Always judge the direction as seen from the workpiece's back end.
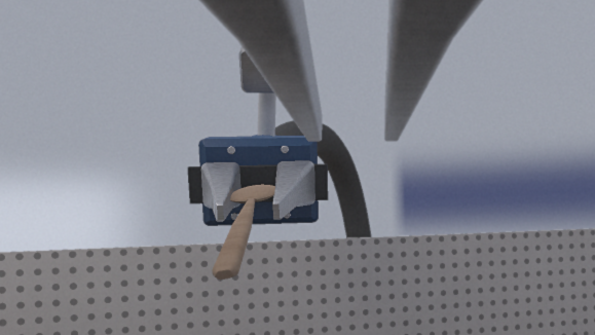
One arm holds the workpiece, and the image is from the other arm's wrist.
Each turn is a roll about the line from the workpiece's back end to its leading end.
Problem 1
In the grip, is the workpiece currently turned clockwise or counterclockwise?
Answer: clockwise
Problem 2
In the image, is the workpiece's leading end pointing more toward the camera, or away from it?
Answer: toward
